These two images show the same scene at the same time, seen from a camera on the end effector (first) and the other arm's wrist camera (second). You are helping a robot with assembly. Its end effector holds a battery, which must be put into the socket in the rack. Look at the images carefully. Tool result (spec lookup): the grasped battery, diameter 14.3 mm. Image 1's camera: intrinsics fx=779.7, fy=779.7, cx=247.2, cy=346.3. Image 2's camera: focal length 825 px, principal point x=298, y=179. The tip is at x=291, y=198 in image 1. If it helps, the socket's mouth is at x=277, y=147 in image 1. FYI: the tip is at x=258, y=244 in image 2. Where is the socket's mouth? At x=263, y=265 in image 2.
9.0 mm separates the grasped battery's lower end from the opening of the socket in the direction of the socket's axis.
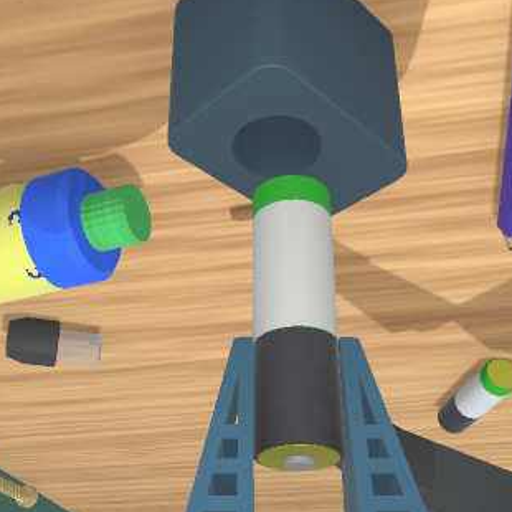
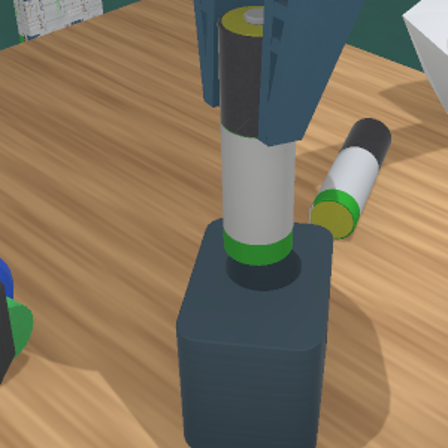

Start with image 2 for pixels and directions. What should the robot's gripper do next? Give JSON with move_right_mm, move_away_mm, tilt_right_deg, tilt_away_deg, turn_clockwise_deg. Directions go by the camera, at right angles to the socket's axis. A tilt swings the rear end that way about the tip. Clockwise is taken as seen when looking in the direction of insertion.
{"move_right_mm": 1.2, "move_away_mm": 4.1, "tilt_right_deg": 0, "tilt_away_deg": 0, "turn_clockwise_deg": 0}
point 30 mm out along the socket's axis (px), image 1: x=279, y=287
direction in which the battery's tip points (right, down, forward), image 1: [0.00, -0.90, 0.44]
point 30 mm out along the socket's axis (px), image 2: x=264, y=148
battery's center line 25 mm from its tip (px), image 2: x=258, y=142
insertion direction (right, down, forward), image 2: [-0.03, 0.83, 0.56]
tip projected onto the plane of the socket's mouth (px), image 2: x=258, y=277
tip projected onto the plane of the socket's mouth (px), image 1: x=289, y=159
